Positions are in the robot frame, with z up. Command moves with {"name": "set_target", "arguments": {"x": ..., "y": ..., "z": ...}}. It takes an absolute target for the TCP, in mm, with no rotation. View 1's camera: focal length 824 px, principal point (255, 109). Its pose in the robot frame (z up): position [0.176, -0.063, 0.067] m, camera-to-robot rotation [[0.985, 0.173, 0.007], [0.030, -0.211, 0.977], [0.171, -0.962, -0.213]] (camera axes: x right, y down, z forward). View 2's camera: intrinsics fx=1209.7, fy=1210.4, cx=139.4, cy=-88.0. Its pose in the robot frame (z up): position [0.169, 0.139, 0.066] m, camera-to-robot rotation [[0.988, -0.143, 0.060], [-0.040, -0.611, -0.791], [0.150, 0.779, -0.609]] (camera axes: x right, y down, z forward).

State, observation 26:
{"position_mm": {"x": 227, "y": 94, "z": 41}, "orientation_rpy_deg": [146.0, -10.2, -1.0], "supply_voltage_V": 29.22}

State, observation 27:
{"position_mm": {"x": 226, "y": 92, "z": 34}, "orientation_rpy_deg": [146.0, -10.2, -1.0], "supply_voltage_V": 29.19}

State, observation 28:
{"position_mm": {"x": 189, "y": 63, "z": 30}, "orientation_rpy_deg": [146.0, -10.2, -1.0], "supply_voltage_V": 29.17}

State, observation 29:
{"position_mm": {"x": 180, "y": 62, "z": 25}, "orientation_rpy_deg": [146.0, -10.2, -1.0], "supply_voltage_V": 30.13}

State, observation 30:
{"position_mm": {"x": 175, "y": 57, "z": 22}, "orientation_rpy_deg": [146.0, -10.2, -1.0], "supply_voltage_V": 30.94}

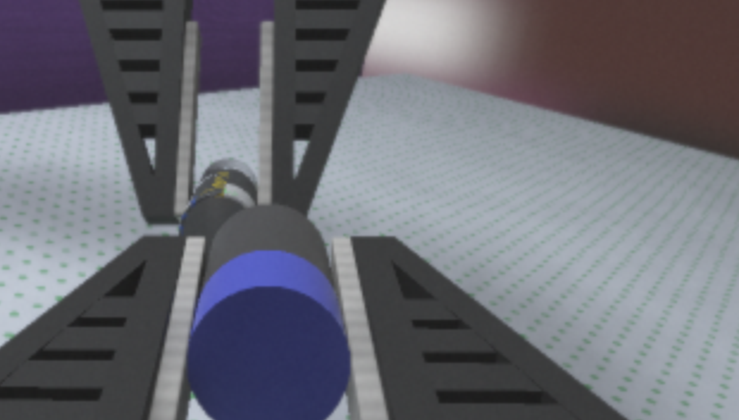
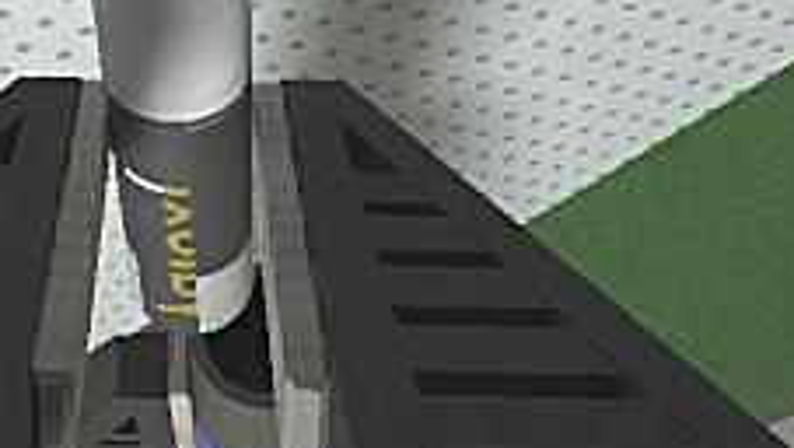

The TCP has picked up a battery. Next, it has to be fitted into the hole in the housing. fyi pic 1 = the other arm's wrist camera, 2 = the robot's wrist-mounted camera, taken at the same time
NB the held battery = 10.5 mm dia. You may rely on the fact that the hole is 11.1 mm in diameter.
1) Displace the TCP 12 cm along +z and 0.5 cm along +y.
{"name": "set_target", "arguments": {"x": 175, "y": 62, "z": 142}}
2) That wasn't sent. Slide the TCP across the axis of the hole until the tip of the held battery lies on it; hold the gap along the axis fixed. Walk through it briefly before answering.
Now at {"x": 175, "y": 57, "z": 22}
Move by {"x": 6, "y": 0, "z": 1}
x: 175 + 6 = 181
y: 57 + 0 = 57
z: 22 + 1 = 23
=> {"name": "set_target", "arguments": {"x": 181, "y": 57, "z": 23}}
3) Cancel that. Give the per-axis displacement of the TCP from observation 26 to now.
{"x": -52, "y": -37, "z": -19}
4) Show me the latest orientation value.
[146.0, -10.2, -1.0]
